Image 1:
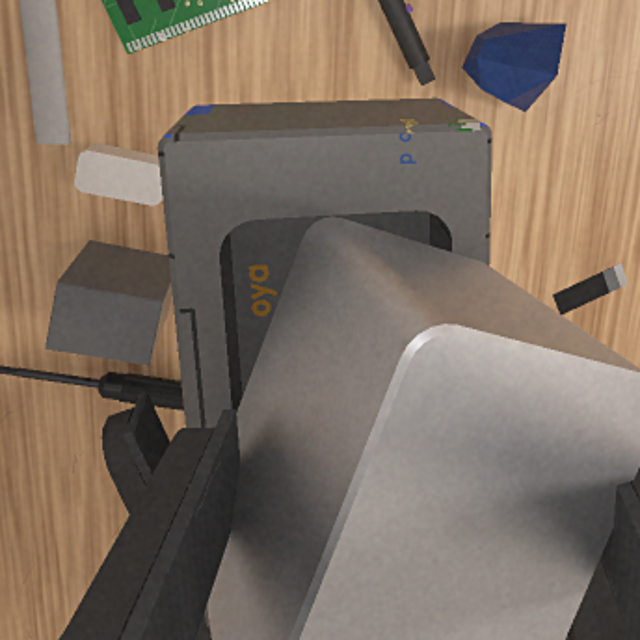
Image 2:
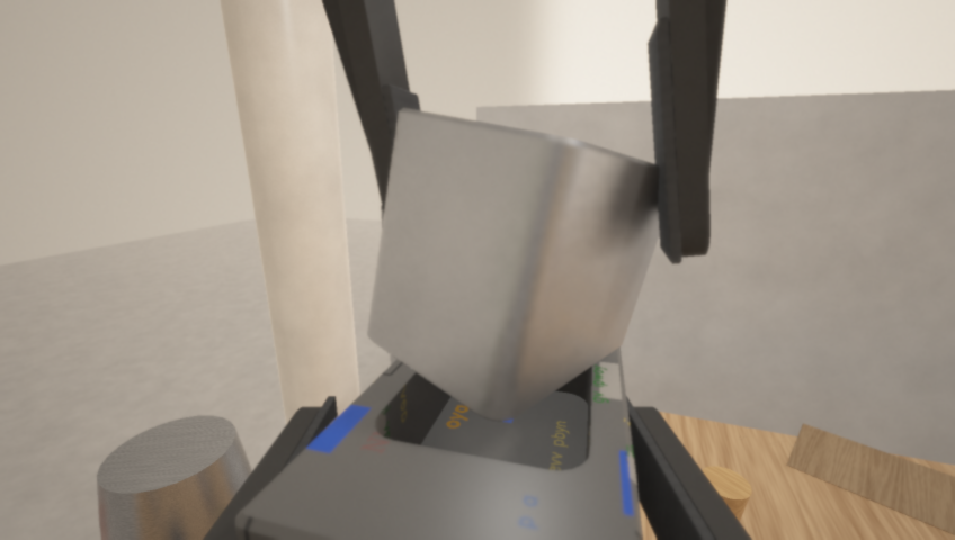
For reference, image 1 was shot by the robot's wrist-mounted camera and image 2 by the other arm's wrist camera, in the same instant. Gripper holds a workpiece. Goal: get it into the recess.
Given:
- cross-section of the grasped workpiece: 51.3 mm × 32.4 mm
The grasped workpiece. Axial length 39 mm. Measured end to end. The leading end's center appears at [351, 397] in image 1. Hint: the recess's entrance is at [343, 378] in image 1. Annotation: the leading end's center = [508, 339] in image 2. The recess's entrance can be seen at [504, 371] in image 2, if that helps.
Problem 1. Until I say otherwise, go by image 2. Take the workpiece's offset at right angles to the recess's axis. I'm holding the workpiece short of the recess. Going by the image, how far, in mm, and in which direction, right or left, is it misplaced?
1 mm, right
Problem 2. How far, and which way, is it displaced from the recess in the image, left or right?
1 mm right
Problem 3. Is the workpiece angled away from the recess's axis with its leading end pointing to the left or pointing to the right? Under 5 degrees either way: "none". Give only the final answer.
left
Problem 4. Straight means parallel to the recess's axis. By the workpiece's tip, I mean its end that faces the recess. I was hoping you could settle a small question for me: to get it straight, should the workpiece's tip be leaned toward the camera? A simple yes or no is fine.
Yes
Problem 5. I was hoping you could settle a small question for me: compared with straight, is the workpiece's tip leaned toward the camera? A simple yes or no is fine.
No
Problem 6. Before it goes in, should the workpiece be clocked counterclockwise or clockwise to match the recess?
counterclockwise
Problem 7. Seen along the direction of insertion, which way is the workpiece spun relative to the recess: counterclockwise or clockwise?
It's spun clockwise.
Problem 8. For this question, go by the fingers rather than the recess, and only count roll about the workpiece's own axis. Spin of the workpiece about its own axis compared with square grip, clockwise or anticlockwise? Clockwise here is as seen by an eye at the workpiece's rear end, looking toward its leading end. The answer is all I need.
clockwise
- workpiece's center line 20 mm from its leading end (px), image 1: [398, 475]
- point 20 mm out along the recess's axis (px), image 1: [355, 453]
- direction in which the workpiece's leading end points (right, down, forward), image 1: [-0.37, -0.22, 0.90]
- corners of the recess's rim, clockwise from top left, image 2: [462, 318], [593, 331], [589, 477], [361, 434]
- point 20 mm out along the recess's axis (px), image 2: [506, 278]
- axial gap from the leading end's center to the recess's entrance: 7 mm
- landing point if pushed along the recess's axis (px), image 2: [508, 370]
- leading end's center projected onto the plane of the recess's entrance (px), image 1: [347, 374]
